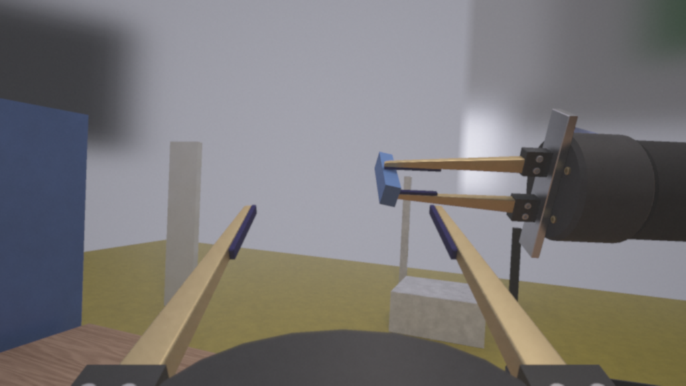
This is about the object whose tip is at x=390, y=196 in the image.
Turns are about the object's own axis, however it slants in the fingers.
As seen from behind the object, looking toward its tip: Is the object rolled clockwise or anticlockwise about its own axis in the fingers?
anticlockwise
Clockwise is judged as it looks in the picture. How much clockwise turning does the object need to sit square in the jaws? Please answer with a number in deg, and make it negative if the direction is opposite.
-11
